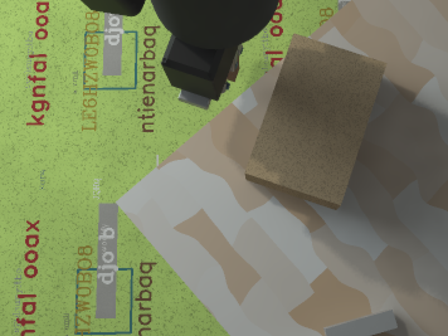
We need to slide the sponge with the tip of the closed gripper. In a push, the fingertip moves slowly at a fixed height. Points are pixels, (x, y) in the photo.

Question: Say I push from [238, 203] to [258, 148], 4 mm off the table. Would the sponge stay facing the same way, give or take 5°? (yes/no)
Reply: no
